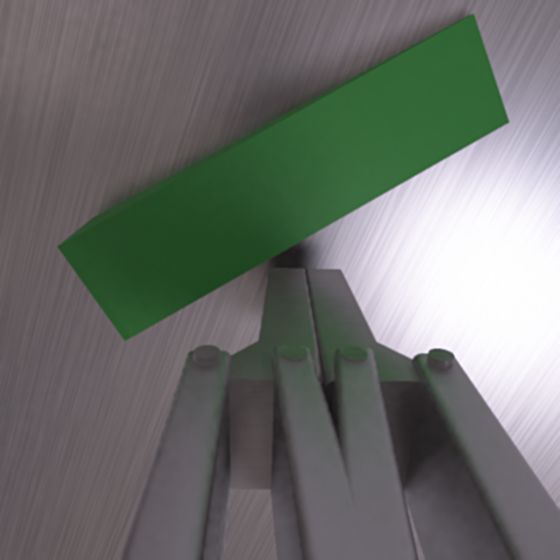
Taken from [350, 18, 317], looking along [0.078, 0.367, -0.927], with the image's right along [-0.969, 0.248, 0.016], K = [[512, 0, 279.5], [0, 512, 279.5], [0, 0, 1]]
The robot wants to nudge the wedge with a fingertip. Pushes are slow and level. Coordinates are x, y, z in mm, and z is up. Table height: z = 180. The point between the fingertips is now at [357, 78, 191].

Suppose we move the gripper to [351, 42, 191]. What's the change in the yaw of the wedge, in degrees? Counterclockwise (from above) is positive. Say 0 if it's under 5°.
33

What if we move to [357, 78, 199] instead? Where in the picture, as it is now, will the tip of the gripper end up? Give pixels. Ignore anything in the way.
[305, 322]

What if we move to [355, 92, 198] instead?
[322, 364]

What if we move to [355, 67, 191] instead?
[302, 272]

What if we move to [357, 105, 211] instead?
[333, 437]
